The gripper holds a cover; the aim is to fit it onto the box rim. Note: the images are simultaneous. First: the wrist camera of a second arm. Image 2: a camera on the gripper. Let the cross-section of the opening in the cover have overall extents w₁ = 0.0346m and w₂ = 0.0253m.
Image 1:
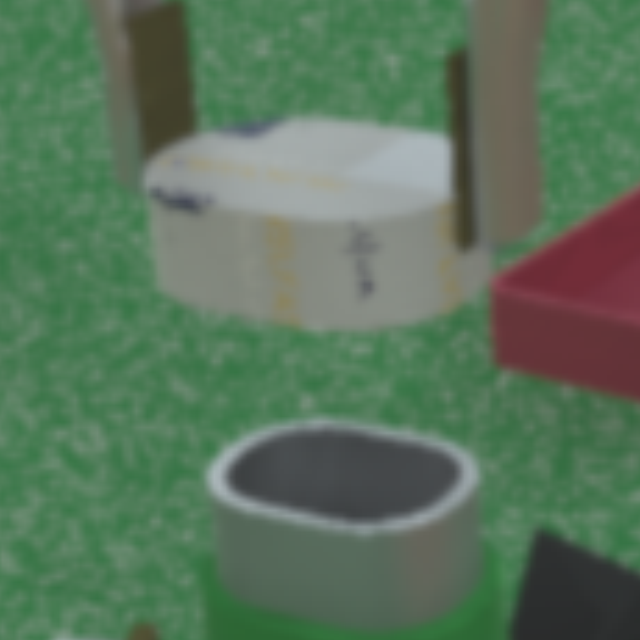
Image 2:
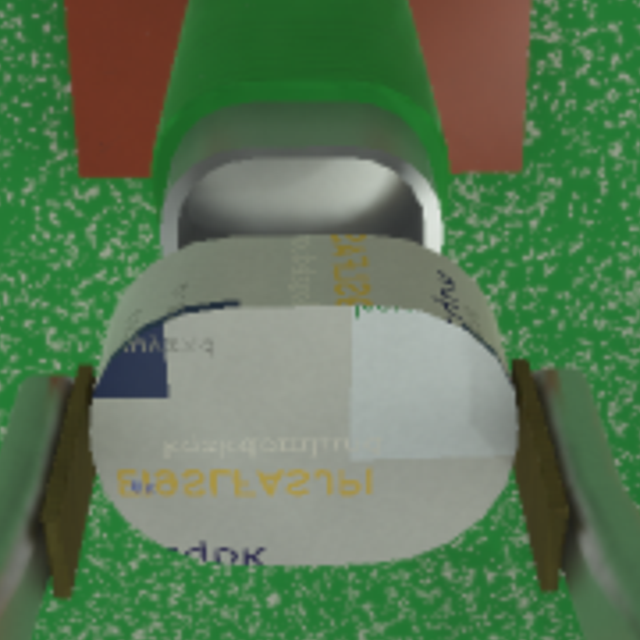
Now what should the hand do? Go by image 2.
It's lined up and straight, so push it straight on.

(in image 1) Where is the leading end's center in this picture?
[326, 272]

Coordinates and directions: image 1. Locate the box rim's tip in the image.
[343, 472]

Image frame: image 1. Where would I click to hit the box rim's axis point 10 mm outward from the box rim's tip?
[336, 398]

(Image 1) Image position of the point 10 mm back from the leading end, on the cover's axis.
[319, 191]

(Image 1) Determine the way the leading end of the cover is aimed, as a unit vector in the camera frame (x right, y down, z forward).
[0.01, 0.92, 0.39]

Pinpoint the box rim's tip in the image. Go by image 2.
[301, 239]

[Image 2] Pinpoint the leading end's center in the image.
[303, 365]

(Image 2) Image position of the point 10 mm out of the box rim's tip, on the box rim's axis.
[301, 282]

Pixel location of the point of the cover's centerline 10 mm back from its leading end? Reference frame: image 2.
[303, 425]

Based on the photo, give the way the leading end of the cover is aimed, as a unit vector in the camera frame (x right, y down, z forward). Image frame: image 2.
[0.00, -0.40, 0.92]

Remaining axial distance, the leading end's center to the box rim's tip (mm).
26.4 mm

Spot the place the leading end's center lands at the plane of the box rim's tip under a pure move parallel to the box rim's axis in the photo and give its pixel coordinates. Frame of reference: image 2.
[301, 239]

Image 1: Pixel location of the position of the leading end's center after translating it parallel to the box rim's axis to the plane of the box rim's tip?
[343, 472]
